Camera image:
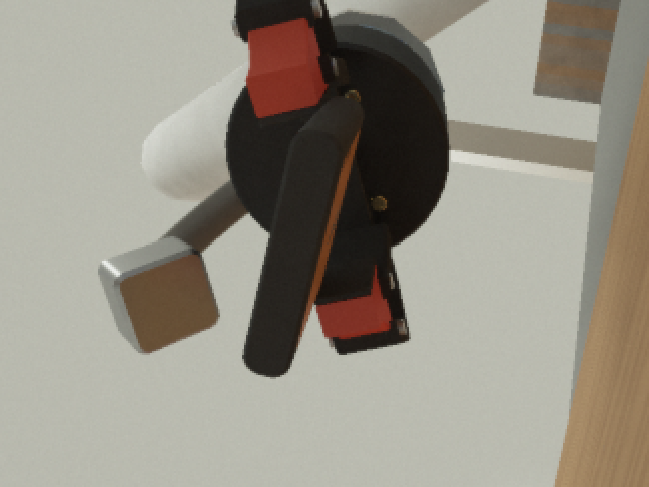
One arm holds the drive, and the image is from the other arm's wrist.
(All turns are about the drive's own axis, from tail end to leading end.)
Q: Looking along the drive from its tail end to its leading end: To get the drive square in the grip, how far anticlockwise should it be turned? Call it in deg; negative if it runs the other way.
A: -28

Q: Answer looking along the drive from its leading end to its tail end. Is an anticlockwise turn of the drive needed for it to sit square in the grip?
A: Yes

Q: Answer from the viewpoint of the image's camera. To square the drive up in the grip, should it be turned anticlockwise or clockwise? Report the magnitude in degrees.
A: Anticlockwise, 28 degrees
